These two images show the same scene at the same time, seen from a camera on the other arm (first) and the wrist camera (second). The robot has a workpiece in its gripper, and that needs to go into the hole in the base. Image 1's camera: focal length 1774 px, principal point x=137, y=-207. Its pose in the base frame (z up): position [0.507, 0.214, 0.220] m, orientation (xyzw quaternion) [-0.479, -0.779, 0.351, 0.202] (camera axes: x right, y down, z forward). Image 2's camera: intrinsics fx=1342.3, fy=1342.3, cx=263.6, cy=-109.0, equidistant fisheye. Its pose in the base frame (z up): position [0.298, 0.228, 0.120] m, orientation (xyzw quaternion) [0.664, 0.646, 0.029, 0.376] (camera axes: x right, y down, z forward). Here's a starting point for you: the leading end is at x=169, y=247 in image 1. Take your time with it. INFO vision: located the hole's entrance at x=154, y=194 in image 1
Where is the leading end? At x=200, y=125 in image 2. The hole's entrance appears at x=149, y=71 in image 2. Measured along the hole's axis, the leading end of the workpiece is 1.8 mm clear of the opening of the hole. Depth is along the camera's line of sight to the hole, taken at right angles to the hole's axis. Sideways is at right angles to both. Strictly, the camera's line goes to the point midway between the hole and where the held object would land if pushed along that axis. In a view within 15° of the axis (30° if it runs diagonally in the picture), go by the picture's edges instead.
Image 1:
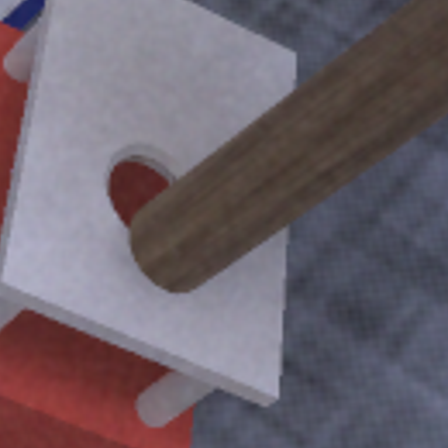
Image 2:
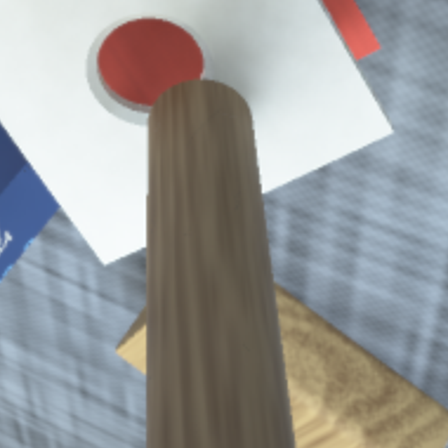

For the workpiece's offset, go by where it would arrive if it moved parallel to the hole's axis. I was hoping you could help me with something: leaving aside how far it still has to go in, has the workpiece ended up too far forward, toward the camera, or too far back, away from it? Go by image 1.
forward
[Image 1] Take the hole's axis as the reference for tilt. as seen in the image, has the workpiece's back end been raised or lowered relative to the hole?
it's been lowered.
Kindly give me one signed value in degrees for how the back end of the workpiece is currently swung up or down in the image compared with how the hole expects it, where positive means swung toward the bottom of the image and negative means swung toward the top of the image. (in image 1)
+2°
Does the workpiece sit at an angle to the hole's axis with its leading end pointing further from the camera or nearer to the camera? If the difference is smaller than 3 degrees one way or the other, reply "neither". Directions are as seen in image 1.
neither
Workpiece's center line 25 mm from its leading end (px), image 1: x=289, y=159
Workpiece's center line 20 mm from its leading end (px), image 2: x=206, y=226
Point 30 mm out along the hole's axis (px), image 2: x=135, y=223
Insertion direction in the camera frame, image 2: [-0.03, -0.35, 0.94]
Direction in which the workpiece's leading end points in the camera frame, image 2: [-0.07, -0.35, 0.93]
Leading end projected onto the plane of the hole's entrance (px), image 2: x=200, y=117
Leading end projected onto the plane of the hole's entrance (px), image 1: x=161, y=253
